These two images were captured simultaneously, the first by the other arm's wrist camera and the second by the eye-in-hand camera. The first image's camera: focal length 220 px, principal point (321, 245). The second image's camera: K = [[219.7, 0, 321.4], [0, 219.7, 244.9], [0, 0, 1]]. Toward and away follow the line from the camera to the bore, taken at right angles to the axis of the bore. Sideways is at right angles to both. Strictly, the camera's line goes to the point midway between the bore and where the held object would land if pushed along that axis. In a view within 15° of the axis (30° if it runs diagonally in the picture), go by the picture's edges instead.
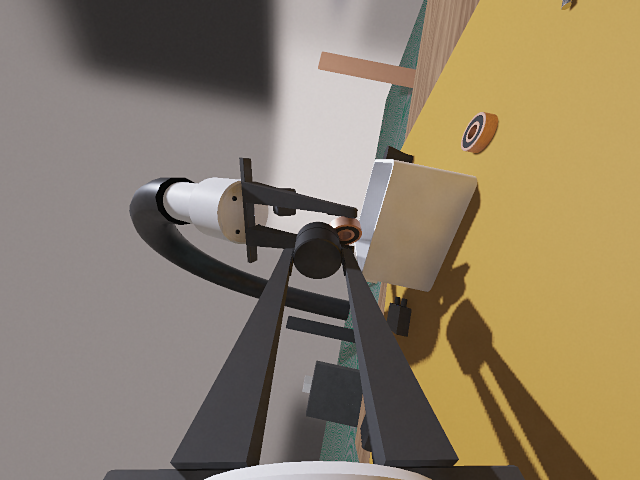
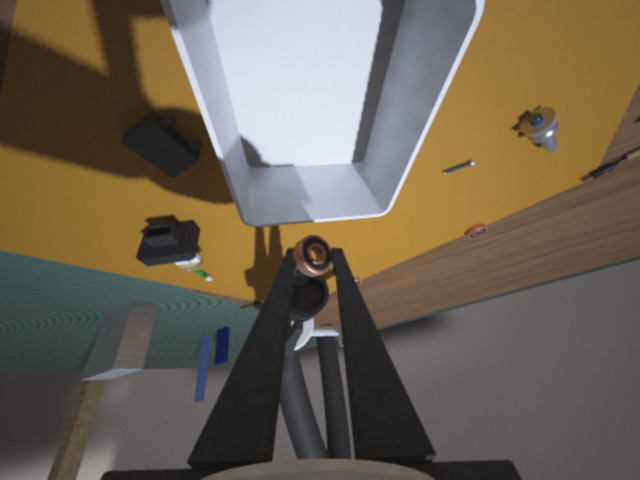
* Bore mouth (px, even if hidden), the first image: (317, 241)
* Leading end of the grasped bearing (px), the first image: (345, 235)
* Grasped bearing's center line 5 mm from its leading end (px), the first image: (344, 230)
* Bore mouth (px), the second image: (305, 291)
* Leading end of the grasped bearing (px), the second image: (310, 257)
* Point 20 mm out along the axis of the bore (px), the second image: (310, 282)
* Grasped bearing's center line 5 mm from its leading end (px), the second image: (314, 255)
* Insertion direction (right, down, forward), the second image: [-0.23, 0.45, 0.86]
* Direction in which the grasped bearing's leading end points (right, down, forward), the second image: [-0.59, 0.32, 0.74]
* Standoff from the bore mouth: 7.7 mm
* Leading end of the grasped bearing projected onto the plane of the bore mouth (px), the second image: (308, 261)
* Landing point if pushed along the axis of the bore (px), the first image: (346, 240)
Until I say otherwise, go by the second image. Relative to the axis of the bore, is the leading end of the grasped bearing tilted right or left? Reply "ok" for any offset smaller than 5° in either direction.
Left
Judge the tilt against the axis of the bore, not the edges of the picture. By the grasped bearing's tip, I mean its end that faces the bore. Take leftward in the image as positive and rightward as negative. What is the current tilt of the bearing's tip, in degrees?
23°
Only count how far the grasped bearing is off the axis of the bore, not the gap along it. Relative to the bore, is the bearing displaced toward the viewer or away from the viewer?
Away from the viewer
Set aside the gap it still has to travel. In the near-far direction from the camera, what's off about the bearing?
It's too far from the camera.
